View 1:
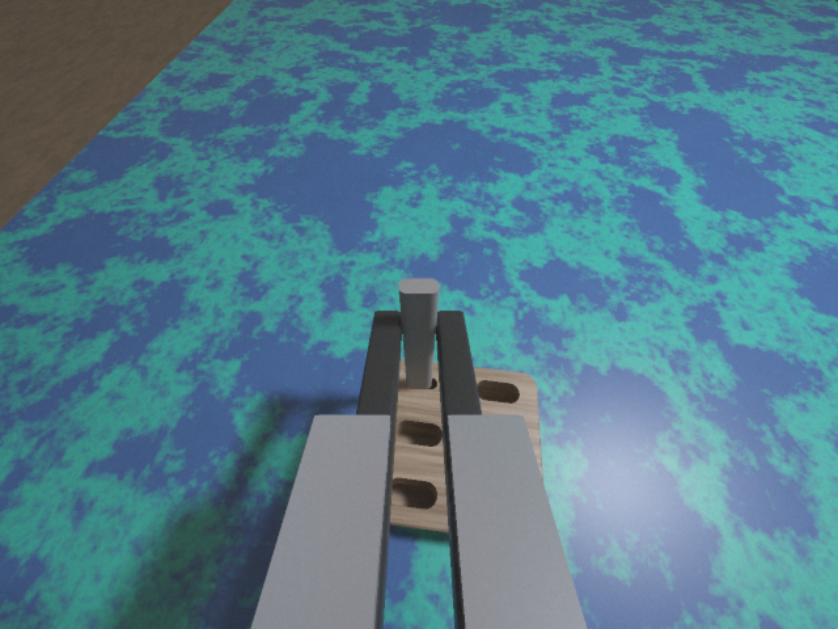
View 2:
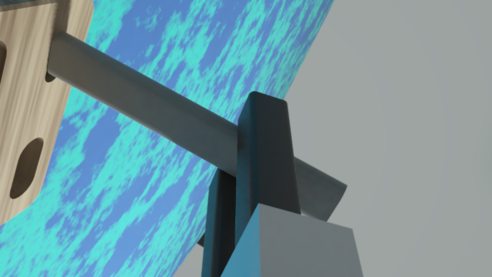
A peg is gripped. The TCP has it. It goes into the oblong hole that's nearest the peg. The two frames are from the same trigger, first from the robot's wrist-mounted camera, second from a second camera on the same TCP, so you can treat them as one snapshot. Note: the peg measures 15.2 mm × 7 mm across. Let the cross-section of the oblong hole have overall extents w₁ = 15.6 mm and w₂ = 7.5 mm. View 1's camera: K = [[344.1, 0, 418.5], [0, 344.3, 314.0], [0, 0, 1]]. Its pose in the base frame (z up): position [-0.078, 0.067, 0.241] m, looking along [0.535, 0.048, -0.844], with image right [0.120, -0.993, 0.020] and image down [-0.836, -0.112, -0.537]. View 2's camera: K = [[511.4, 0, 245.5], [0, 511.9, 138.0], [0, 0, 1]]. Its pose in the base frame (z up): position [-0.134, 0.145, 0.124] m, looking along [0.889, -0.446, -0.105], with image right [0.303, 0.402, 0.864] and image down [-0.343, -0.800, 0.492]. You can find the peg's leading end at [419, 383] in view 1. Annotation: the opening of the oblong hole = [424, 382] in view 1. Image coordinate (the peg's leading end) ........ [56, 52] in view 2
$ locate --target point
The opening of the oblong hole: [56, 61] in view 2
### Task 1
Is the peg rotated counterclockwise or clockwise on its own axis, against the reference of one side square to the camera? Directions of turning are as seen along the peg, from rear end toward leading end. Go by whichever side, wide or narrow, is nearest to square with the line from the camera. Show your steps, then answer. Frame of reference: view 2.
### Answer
Across its leading end, its midline runs from [53, 73] to [60, 31]
Square to the camera, that would run from [45, 74] to [68, 31]
So it's rolled about 35° counterclockwise
=> counterclockwise
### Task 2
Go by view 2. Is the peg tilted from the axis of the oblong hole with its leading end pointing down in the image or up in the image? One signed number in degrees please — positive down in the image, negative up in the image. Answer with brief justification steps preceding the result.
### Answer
Leading end at [56, 52]
50 mm back along its center line: [195, 129]
If it were straight, that would be at [194, 132]
The difference has a component of 3.1 px up in the image
At about 3.34 px/mm, that's 3.1 / 3.34 = 0.9 mm
Its rear end leans asin(0.9 / 50) = 1° that way, so its leading end points down in the image
=> 1
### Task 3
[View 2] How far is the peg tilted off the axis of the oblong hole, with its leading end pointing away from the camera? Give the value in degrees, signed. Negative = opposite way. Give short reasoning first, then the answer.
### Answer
If it were straight, the peg would be seen about 62° from end-on
It's seen about 62° from end-on
Its rear end leans 62 - 62 = 0°
=> 0
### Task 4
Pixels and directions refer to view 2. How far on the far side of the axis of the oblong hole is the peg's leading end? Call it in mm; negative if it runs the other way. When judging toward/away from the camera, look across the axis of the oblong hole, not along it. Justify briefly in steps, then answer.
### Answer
View 2: leading end at [56, 52], oblong hole at [56, 61]
View 1: leading end at [419, 383], oblong hole at [424, 382]
Let g be the gap along the axis, d the offset away from view 2's camera, and s the offset downward in view 2
s ≈ -2.4 mm
In view 2 it looks -1.0 mm out along the axis: 0.89 g + 0.46 d = -1.0
In view 1 it looks -0.9 mm out along the axis: 0.36 g + 0.8 d - 0.48 s = -0.9
Solving: g = 0.3 mm, d = -2.7 mm
=> -2.7
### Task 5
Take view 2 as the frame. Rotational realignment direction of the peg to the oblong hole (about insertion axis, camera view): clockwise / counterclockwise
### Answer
clockwise
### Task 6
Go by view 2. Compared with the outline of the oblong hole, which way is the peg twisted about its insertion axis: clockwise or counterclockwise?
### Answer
It's twisted counterclockwise.
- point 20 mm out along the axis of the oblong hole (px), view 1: [426, 369]
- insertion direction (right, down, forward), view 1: [-0.02, 0.54, 0.84]
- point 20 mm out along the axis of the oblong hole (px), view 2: [109, 91]
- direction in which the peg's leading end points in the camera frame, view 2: [-0.87, -0.48, 0.11]
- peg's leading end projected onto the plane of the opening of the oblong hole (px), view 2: [56, 52]
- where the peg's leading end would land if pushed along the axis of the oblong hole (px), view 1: [418, 383]
